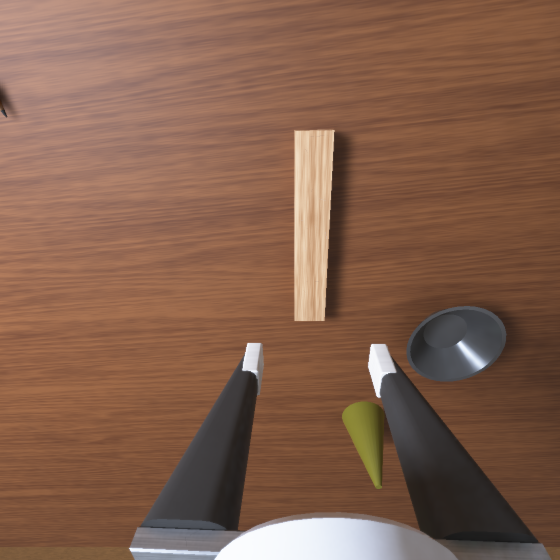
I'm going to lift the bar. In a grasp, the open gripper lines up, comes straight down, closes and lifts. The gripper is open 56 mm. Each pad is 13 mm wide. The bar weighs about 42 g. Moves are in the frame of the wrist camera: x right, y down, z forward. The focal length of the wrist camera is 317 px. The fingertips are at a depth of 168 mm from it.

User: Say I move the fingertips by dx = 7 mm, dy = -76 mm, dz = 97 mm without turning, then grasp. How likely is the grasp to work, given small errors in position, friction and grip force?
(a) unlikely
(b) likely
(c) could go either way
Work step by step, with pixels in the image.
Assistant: Open fingertips: (277, 236) and (344, 235)
Their height above the table: 10 mm
Way in: clear.
The fingers overlap it by 6 mm from their tips.
Width at the pads: 27 mm
Once gripped, the pads press on it head-on.
Weight: about 42 g
Center of mass: (311, 236), 1 mm horizontally from the middle of where it's gripped
The pads can hold that.
Answer: b
